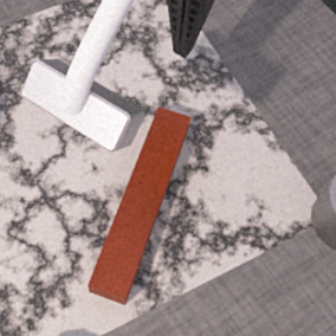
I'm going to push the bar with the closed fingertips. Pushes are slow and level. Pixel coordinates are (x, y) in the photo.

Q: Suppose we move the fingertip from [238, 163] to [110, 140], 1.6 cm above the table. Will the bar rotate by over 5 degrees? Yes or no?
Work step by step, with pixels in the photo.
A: In the photo, it goes mostly left.
The center of mass is at [142, 200].
The push's line passes above the center of mass.
Pushing left, above the center of mass, turns it counterclockwise.
Answer: Yes
